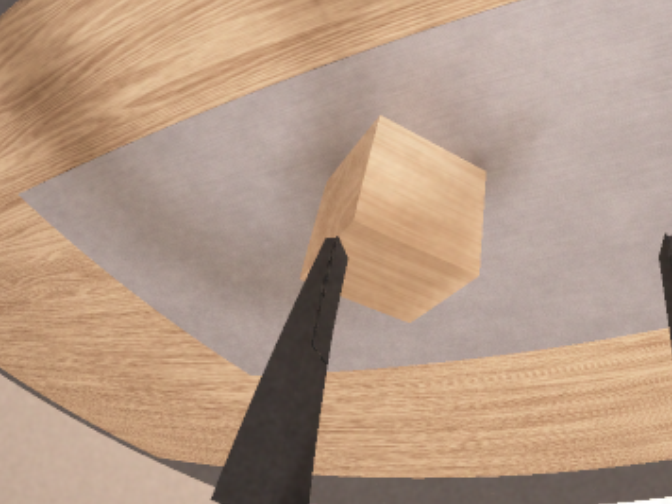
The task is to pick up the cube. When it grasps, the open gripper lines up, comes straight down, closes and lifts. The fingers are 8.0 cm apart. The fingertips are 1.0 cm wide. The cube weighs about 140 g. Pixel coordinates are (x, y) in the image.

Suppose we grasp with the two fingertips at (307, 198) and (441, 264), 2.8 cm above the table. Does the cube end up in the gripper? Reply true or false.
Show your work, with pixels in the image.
Way in: clear.
The fingers overlap it by 3.3 cm from their tips.
Width at the pads: 6.1 cm
Once gripped, the pads press on it head-on.
Weight: about 140 g
Center of mass: (394, 224), 1.6 cm horizontally from the middle of where it's gripped
The pads can hold that.
Answer: true
